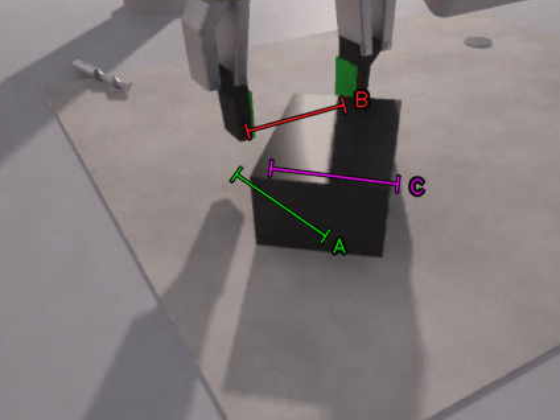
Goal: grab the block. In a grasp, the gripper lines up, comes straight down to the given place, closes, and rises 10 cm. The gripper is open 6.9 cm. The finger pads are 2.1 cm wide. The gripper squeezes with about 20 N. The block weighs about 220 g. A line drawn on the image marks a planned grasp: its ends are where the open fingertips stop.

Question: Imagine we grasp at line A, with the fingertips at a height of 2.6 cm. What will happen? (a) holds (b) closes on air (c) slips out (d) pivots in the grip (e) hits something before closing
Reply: c
